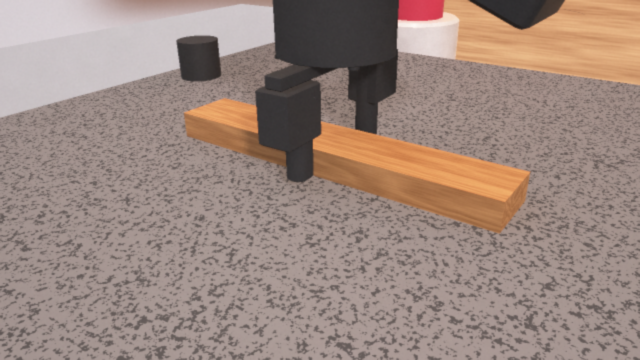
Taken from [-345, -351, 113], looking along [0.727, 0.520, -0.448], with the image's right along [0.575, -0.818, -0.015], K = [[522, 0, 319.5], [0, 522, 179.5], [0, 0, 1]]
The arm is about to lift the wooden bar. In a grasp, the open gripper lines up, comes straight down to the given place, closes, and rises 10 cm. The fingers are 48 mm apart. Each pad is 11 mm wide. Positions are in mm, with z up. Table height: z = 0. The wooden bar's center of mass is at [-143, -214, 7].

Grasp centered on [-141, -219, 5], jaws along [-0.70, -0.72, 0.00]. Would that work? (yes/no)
no
